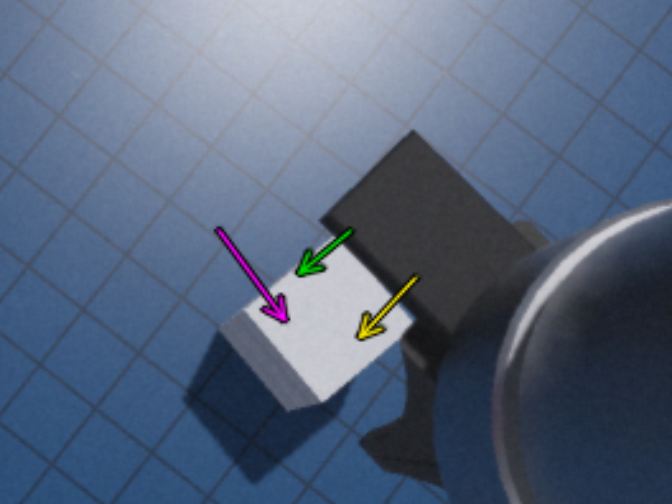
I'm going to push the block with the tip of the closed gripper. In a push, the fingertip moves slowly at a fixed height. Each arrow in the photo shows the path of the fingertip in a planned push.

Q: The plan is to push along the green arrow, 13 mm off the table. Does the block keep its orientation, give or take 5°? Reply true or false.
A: false
